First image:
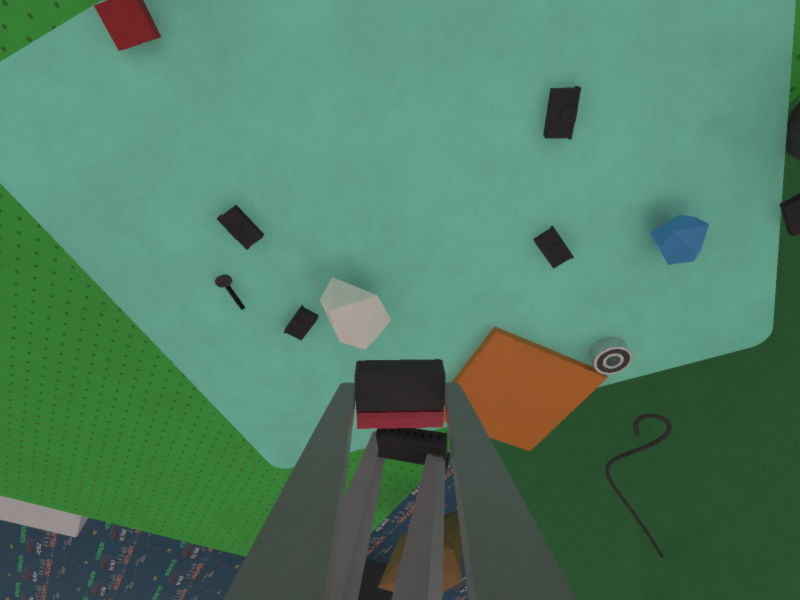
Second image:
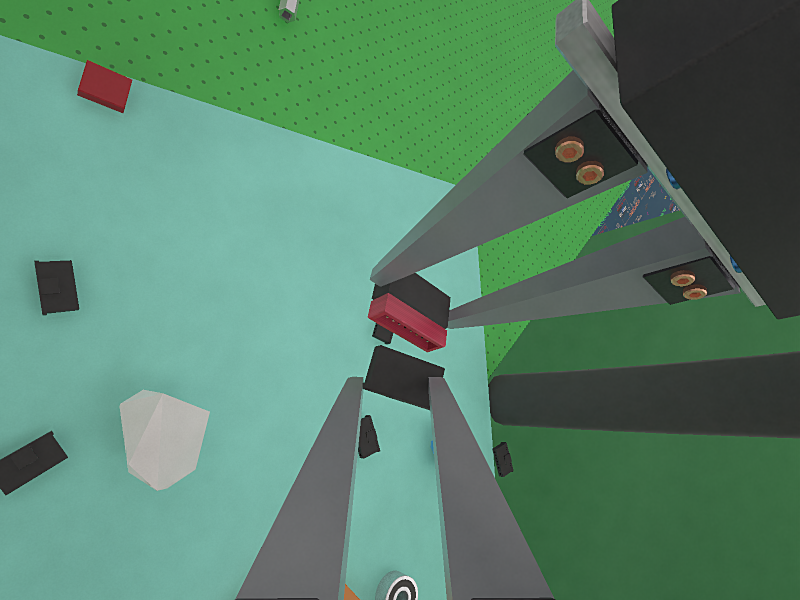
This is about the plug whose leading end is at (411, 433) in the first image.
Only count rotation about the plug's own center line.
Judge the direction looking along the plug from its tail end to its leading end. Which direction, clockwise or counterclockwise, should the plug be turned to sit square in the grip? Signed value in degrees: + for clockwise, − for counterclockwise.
-25
